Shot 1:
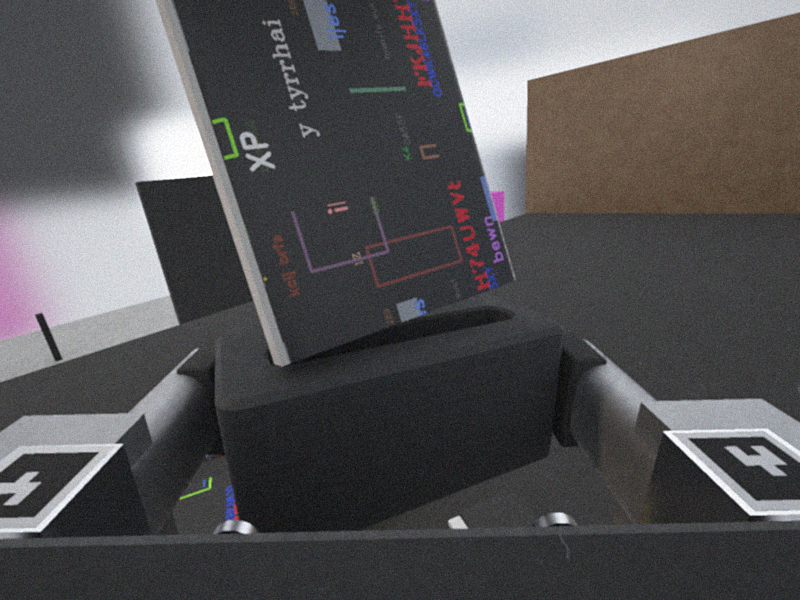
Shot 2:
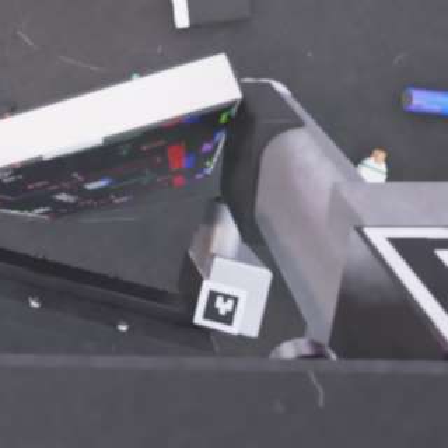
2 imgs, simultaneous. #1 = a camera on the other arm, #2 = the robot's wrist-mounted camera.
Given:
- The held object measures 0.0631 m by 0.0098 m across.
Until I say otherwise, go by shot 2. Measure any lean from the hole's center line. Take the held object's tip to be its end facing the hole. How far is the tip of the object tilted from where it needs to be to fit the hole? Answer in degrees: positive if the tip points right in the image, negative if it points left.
+11°

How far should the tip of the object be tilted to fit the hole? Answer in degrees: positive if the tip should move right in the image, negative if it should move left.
-11°

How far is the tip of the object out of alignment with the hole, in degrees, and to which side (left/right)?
11 degrees, right

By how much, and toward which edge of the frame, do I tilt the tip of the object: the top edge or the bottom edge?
17° toward the top edge

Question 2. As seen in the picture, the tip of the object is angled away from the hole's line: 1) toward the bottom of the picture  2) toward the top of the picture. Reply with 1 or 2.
1

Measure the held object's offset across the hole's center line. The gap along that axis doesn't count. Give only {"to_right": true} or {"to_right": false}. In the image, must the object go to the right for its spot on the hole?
{"to_right": false}

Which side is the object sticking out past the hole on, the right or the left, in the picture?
right

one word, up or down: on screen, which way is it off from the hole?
down

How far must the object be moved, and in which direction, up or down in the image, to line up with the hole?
5.5 mm up

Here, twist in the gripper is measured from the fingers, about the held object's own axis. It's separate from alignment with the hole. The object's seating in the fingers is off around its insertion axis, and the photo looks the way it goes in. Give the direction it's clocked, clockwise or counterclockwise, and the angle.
counterclockwise, 14°

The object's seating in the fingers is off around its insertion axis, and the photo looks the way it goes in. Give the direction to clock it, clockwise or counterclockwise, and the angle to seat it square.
clockwise, 14°

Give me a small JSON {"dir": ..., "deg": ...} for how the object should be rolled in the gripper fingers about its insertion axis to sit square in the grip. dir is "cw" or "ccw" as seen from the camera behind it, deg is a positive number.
{"dir": "cw", "deg": 14}

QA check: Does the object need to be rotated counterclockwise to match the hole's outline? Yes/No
No
